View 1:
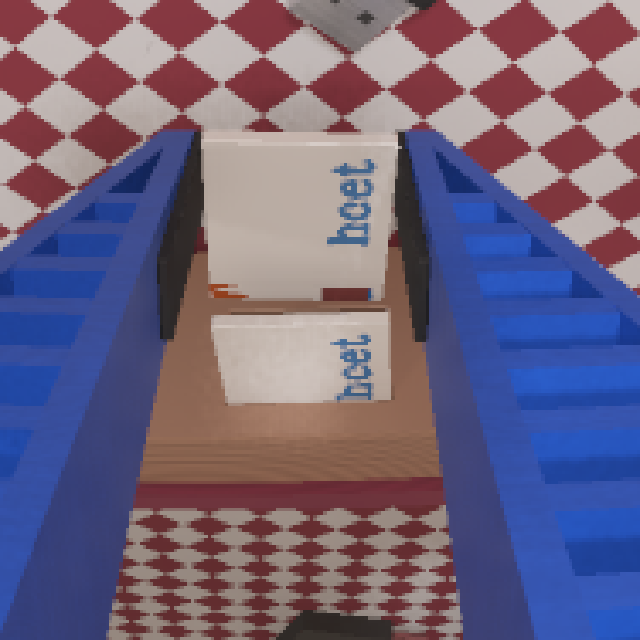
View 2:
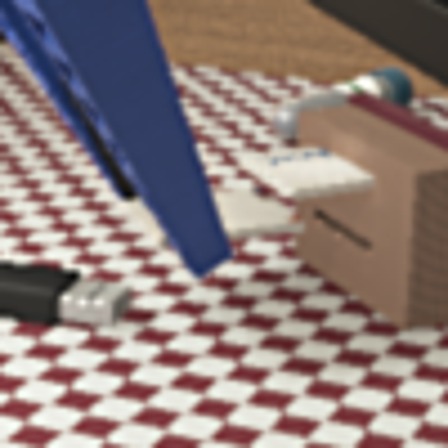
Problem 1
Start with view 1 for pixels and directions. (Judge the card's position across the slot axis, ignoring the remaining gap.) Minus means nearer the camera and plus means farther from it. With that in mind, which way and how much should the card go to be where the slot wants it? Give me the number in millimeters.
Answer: +7.6 mm

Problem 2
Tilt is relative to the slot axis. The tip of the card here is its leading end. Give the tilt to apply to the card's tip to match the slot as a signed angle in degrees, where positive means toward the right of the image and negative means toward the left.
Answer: +4.8°

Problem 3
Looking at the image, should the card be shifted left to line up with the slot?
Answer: No
